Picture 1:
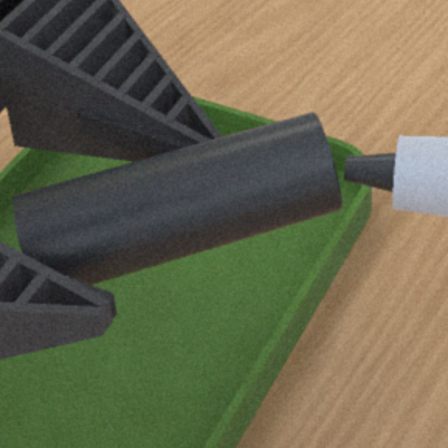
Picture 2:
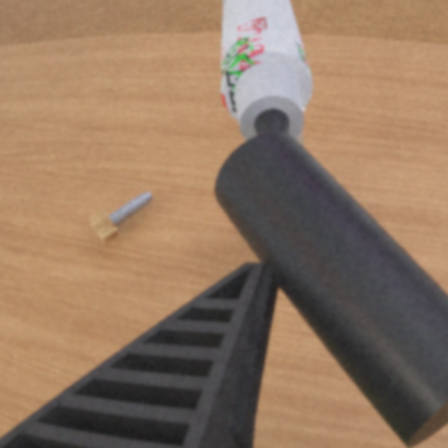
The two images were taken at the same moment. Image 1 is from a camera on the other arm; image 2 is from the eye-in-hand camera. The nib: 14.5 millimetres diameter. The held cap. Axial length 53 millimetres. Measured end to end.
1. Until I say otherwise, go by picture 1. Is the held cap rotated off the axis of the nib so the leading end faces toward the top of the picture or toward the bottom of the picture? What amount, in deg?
up, 21 degrees

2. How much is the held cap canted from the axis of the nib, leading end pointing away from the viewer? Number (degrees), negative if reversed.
14

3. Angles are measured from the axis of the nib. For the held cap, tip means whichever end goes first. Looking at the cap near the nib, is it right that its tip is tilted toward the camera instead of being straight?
No

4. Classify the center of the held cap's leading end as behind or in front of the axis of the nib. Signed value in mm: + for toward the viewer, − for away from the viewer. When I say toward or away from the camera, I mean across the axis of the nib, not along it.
-4.0
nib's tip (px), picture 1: (346, 168)
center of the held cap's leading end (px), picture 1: (327, 160)
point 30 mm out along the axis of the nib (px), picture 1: (179, 155)
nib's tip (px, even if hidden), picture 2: (275, 150)
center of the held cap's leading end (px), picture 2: (259, 174)
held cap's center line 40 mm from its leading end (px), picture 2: (398, 336)
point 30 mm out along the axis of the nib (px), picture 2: (296, 273)
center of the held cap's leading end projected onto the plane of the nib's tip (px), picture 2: (258, 161)
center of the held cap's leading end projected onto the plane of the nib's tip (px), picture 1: (348, 162)

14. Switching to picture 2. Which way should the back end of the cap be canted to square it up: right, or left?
It should be canted left.
